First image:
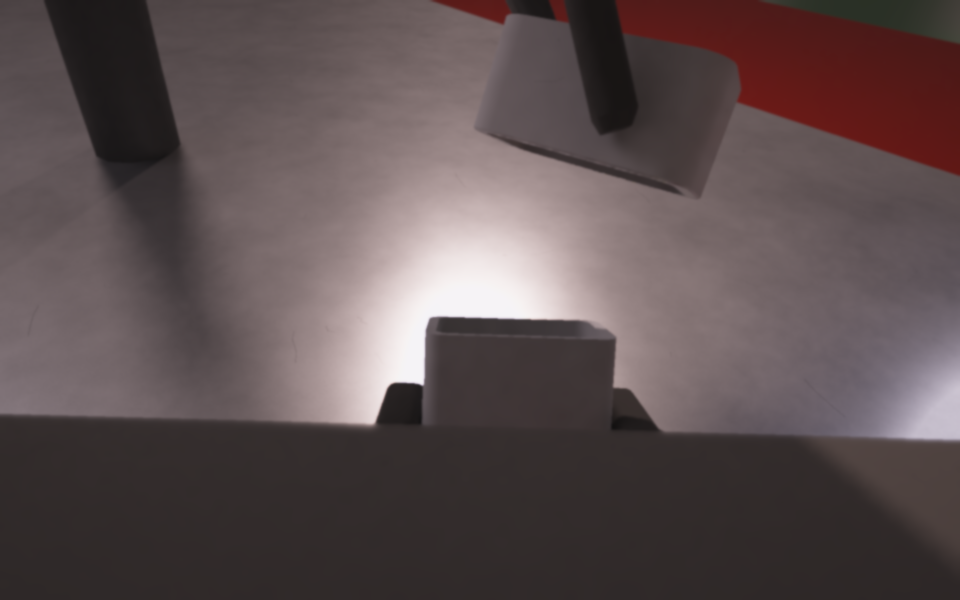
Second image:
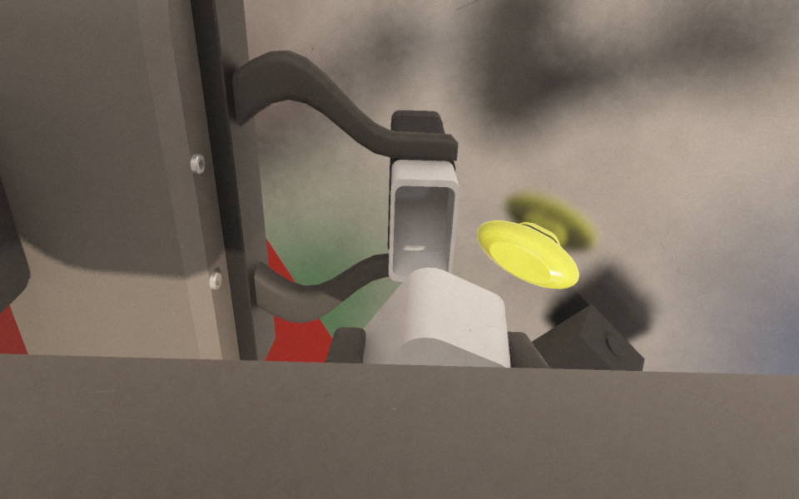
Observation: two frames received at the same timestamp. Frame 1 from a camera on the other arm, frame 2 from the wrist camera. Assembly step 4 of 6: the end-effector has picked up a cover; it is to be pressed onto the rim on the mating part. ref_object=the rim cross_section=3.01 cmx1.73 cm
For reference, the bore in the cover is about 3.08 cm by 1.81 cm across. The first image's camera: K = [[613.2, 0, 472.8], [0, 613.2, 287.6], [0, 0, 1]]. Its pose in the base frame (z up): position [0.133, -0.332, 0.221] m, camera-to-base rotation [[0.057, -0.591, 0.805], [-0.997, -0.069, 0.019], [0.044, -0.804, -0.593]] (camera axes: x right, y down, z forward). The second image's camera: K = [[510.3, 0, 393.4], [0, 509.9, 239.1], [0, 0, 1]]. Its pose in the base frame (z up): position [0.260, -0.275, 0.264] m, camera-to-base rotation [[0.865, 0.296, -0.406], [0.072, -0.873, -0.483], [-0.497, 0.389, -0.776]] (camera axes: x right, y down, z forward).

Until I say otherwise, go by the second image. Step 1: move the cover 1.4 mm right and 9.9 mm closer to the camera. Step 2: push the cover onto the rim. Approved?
No. Swing the cover's tail end 6 deg right and 15 deg closer to the camera, pivoting on its leading end. Roll it 27 deg counterclockwise, as seen from its tail end. Then make that move, and guide it straight on.

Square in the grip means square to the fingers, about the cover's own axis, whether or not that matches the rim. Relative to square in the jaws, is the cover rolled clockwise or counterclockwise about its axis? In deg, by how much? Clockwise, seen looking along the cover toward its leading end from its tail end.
clockwise, 27 deg

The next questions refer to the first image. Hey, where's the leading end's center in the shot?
(586, 164)

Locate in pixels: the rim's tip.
(517, 326)

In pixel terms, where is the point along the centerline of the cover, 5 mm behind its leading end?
(596, 134)

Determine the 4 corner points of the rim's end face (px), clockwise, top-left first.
(429, 315), (596, 320), (620, 339), (423, 334)

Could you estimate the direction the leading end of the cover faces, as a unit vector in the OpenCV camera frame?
[-0.29, 0.94, 0.18]

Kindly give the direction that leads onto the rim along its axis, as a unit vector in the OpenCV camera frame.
[-0.03, 0.99, 0.12]

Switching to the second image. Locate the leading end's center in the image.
(424, 326)

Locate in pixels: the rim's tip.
(422, 233)

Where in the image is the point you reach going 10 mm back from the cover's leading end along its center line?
(423, 363)

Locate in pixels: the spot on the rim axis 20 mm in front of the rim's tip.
(426, 272)

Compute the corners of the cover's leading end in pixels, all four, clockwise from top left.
(421, 259), (514, 301), (427, 378), (346, 347)

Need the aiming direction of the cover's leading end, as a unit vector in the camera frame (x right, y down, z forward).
[0.08, -0.67, 0.74]

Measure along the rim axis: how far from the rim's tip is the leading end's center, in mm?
26.8 mm

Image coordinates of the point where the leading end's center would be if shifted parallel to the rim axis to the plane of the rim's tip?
(420, 266)

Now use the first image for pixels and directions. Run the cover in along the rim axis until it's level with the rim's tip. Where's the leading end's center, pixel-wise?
(577, 328)

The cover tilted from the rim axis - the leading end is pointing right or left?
left

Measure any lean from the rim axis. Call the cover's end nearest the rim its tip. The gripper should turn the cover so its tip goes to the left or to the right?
So the tip goes to the right.

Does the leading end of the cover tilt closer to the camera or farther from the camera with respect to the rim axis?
farther

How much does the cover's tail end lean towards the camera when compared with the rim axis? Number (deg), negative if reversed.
2
